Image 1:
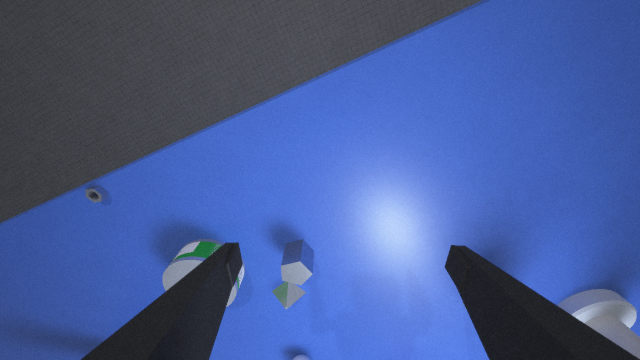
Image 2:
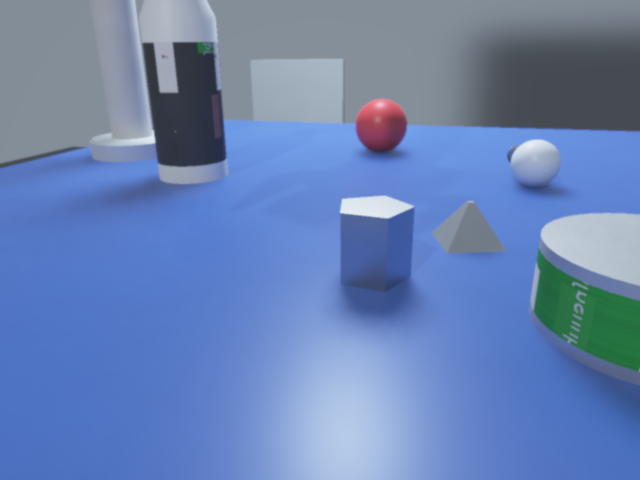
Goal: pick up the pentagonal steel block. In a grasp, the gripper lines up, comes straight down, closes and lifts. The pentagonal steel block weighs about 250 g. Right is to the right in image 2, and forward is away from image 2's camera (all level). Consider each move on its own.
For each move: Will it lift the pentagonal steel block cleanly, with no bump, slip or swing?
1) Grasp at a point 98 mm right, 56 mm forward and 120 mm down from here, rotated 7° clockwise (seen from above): Yes
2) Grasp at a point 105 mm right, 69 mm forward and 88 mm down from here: No
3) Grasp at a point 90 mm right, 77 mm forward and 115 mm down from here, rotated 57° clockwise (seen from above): Yes
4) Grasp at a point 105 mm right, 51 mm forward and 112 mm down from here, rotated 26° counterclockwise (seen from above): Yes
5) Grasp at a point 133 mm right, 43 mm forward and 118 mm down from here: No
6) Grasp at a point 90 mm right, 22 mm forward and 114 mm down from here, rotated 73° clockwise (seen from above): No
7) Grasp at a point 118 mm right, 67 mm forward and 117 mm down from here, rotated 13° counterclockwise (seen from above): Yes
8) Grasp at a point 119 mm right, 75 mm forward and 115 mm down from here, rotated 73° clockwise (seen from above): Yes
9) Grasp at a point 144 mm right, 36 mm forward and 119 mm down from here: No
